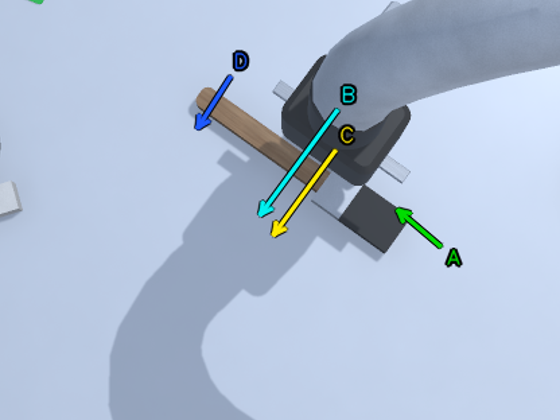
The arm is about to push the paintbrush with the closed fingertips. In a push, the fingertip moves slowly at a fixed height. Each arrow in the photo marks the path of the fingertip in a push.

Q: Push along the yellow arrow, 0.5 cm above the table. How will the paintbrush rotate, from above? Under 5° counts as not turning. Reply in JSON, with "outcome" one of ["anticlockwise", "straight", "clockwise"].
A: {"outcome": "clockwise"}
